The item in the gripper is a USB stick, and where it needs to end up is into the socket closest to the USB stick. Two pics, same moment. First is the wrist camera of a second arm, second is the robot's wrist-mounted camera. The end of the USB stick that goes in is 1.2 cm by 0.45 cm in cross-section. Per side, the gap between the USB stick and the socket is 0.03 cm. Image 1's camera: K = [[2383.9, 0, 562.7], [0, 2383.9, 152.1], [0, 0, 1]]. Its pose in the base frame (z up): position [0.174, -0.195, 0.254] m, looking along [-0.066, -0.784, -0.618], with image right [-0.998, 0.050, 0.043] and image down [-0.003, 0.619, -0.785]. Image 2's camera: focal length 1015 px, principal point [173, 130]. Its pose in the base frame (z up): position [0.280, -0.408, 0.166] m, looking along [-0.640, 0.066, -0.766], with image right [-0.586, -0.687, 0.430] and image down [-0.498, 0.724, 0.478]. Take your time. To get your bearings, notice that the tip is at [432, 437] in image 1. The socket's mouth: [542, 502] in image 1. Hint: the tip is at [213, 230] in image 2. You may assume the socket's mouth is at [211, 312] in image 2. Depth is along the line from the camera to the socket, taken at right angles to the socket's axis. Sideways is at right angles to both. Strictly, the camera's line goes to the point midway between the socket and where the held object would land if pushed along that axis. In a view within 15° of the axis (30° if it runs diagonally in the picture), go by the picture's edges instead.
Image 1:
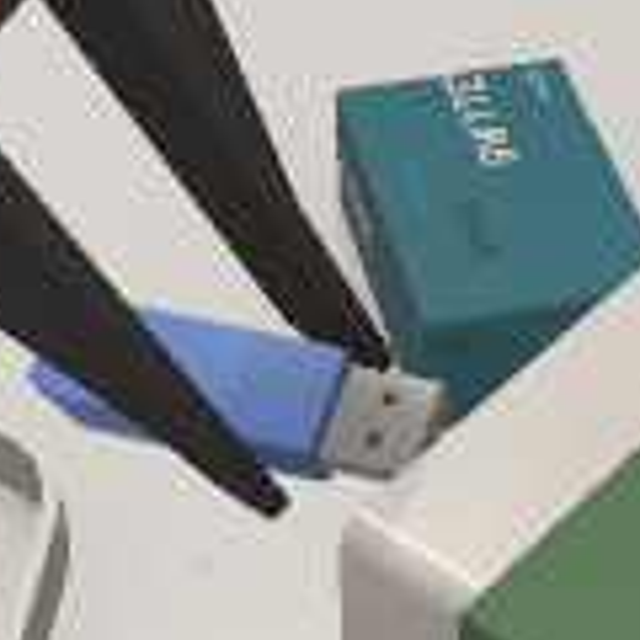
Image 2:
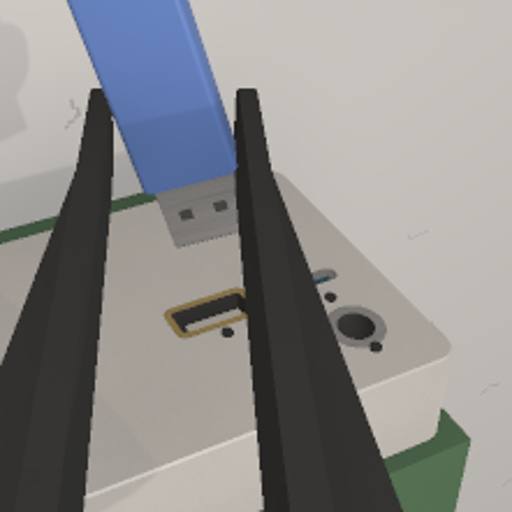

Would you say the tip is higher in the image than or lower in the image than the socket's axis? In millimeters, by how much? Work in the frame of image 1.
Lower, 0.1 mm
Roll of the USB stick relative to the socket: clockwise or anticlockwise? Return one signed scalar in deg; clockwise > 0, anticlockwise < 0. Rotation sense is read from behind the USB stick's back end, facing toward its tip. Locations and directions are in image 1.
25
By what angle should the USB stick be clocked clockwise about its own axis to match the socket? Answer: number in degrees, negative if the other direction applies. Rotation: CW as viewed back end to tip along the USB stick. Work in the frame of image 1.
-25
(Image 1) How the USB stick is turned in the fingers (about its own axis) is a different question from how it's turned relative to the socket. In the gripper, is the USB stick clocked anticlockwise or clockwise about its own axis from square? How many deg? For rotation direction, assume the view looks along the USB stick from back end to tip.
0 deg
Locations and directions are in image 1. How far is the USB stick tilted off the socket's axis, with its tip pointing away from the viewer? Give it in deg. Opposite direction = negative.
4
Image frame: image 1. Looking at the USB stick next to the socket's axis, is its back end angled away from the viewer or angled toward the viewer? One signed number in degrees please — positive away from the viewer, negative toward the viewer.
-4
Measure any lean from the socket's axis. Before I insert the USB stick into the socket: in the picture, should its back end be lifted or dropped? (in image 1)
Lifted
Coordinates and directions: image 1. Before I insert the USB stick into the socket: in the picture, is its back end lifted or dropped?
Dropped
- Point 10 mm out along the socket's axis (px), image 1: [473, 461]
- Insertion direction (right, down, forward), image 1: [0.79, 0.40, -0.46]
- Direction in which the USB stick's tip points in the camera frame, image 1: [0.93, 0.16, -0.35]
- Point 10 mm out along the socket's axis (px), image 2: [213, 263]
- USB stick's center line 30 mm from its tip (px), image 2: [152, 63]
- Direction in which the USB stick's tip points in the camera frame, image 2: [0.30, 0.81, 0.50]
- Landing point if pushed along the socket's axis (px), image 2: [211, 311]
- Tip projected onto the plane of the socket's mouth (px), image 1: [543, 503]
